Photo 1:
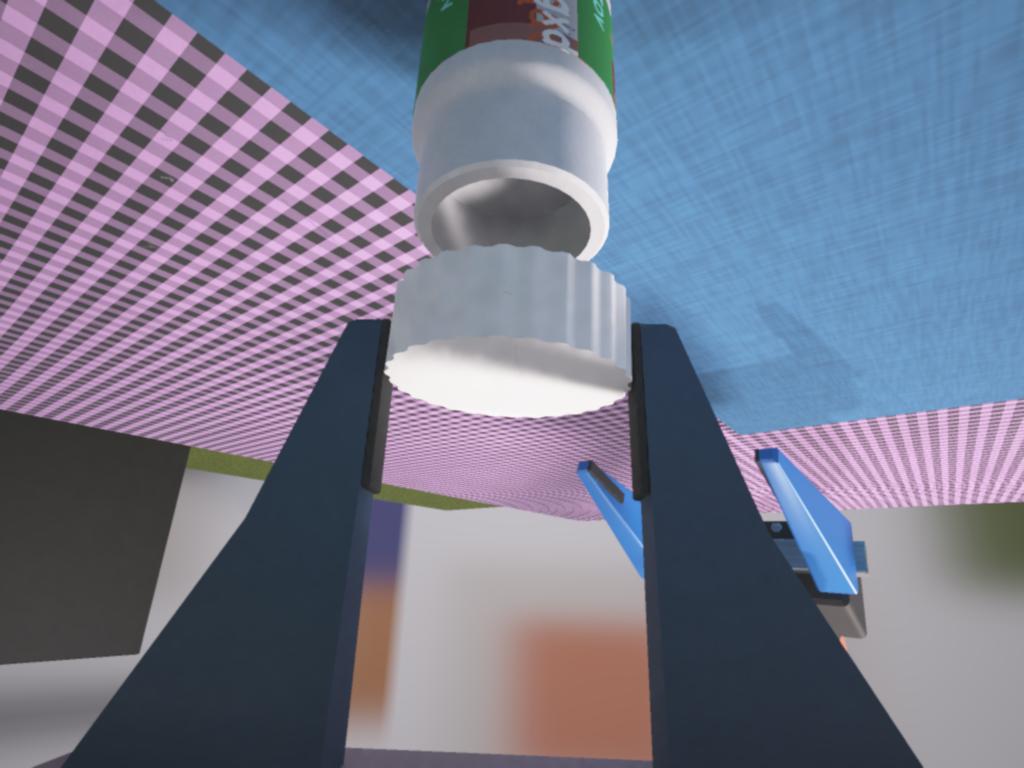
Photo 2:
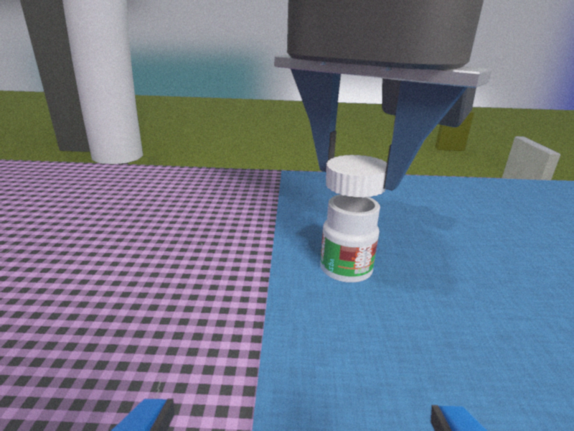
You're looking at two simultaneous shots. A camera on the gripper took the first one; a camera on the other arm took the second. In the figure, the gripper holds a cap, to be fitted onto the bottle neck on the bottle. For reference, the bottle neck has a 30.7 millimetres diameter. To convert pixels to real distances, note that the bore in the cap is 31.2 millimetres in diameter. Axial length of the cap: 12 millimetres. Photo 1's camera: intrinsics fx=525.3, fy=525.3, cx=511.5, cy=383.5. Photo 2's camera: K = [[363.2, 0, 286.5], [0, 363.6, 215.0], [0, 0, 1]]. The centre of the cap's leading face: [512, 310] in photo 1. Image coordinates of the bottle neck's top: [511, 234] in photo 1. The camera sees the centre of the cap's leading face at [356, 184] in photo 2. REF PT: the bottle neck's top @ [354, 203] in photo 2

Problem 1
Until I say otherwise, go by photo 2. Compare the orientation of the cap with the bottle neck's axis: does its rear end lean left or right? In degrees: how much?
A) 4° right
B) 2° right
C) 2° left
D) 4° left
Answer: C

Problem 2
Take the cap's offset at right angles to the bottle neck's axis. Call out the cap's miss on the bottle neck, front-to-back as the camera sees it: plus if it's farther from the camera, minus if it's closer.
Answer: -1.5 mm

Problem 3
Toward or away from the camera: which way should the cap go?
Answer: Away from the camera

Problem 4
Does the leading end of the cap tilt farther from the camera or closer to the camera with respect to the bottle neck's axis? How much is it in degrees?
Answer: 1° farther
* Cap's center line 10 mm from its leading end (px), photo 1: [508, 371]
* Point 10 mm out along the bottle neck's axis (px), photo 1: [509, 289]
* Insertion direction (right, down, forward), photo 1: [0.03, -0.94, 0.35]
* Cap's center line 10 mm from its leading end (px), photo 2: [357, 168]
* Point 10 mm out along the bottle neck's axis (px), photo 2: [355, 187]
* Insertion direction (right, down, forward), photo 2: [-0.03, 0.89, 0.45]
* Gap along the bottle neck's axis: 12.7 mm
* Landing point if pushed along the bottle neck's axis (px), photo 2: [353, 204]
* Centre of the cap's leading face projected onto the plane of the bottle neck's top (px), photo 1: [514, 240]
